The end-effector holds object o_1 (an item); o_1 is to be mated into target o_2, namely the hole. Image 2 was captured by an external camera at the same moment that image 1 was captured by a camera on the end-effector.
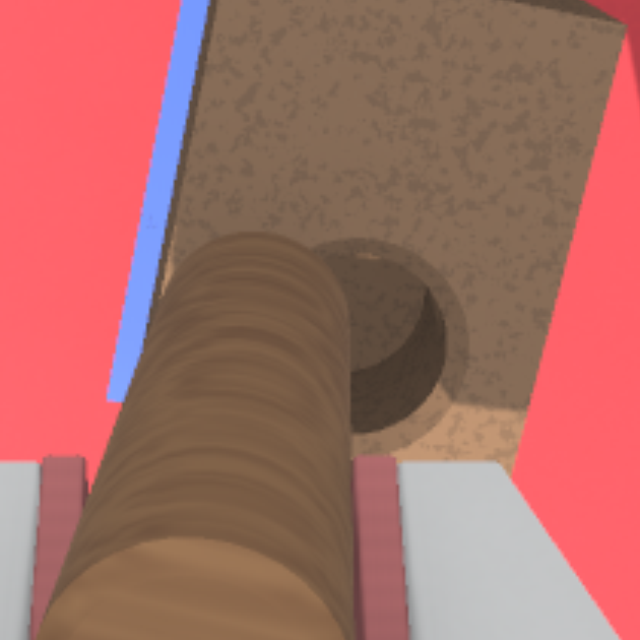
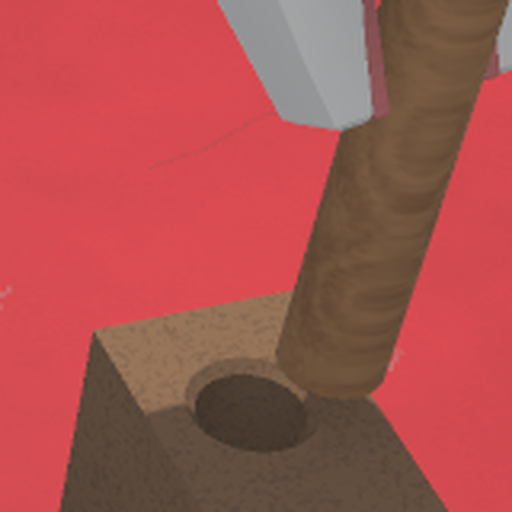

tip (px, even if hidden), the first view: (254, 322)
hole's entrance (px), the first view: (355, 350)
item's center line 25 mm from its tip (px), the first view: (237, 418)
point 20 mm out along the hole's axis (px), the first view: (374, 427)
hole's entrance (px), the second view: (253, 404)
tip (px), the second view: (328, 369)
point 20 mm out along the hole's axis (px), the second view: (282, 280)
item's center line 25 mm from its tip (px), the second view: (379, 208)
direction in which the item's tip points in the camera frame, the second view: [-0.12, 0.63, 0.77]
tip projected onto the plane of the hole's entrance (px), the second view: (319, 402)
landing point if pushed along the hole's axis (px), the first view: (253, 304)
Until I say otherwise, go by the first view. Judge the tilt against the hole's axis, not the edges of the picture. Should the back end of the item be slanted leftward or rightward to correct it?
It should be slanted rightward.
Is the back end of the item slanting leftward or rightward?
It slants leftward.
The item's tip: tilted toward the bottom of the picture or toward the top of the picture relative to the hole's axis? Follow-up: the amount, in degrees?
0°
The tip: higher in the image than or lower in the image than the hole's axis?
higher
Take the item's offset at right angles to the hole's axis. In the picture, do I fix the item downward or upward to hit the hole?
Fix it downward in the picture.
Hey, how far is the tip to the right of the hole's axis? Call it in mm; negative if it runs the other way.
-7.8
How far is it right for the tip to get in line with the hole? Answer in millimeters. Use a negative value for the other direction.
7.8
